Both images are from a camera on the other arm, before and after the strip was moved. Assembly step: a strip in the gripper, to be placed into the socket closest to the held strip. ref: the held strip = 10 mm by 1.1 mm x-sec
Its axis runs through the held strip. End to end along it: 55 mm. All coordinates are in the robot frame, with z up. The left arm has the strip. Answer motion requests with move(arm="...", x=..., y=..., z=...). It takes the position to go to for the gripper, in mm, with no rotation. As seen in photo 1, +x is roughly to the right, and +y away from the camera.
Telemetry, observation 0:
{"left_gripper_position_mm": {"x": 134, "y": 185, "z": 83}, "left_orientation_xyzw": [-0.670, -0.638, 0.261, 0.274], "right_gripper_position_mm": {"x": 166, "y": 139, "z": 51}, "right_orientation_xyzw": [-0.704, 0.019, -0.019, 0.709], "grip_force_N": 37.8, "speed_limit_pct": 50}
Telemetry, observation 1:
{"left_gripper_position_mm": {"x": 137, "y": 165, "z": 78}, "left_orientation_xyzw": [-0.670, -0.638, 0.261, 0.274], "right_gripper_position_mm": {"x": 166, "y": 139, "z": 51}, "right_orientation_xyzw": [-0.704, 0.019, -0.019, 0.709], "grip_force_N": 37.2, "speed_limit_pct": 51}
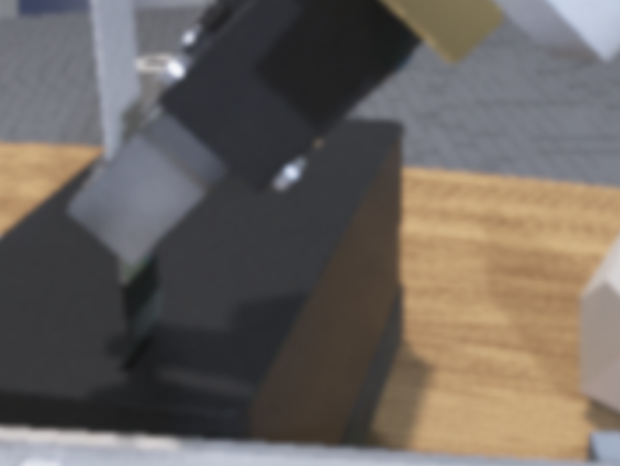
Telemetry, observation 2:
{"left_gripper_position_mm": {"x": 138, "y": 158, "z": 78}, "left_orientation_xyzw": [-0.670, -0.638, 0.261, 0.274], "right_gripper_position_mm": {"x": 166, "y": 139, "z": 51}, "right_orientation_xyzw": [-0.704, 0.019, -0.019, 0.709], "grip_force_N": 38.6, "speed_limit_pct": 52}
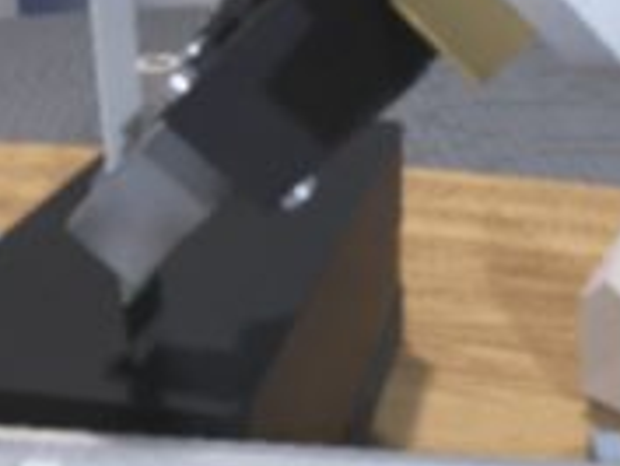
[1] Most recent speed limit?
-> 52%
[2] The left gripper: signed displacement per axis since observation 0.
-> {"x": 4, "y": -27, "z": -5}
